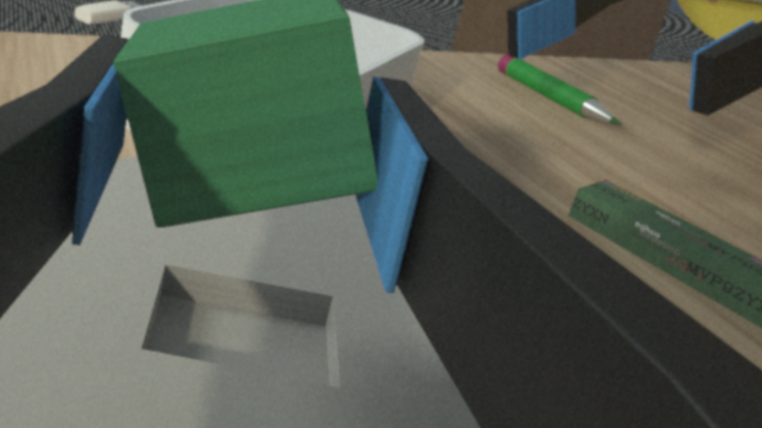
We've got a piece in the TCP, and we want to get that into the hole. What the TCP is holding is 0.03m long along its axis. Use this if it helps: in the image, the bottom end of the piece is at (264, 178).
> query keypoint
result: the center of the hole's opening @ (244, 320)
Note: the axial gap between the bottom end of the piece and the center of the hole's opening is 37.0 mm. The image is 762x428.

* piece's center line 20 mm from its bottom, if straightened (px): (284, 76)
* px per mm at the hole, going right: 4.9

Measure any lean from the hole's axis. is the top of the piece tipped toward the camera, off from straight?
no

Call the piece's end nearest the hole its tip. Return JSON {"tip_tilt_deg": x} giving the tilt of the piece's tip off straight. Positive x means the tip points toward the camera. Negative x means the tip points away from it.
{"tip_tilt_deg": 2}

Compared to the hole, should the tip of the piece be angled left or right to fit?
Left.

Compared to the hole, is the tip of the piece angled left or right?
Right.

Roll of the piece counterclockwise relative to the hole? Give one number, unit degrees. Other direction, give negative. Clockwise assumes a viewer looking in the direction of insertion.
4

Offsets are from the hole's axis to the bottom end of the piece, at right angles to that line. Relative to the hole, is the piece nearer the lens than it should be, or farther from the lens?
Nearer

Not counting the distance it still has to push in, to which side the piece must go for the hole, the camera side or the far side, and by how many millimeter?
To the far side, 7 mm.
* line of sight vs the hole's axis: 50°

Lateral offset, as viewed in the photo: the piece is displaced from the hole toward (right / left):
Left

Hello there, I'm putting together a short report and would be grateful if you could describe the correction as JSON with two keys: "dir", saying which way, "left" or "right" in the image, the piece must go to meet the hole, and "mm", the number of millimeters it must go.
{"dir": "right", "mm": 1}
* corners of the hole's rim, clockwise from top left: (165, 264), (332, 296), (340, 387), (141, 348)
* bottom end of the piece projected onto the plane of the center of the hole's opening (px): (233, 342)
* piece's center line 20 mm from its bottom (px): (242, 74)
